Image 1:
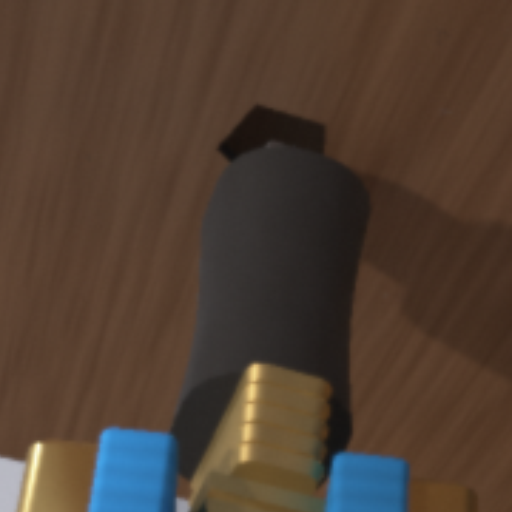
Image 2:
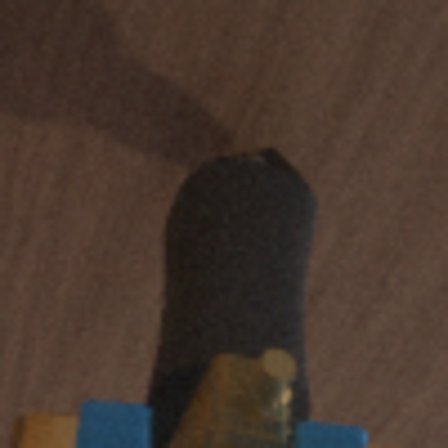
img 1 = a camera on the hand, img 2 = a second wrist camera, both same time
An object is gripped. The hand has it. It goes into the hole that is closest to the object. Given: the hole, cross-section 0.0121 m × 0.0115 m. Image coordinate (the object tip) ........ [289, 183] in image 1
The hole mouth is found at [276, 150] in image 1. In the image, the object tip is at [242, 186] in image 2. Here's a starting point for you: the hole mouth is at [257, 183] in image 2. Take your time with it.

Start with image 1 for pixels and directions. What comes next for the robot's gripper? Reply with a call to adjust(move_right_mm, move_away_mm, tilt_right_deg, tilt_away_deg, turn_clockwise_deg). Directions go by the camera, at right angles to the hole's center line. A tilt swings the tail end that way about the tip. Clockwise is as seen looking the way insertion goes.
adjust(-1.7, -1.7, 1, 1, -1)
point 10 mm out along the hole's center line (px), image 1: [268, 220]
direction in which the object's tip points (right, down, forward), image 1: [0.10, -0.87, 0.48]
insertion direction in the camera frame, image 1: [0.08, -0.88, 0.47]
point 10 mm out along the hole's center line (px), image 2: [251, 243]
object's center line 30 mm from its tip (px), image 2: [225, 391]
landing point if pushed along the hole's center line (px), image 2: [244, 171]
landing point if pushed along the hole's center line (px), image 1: [290, 164]
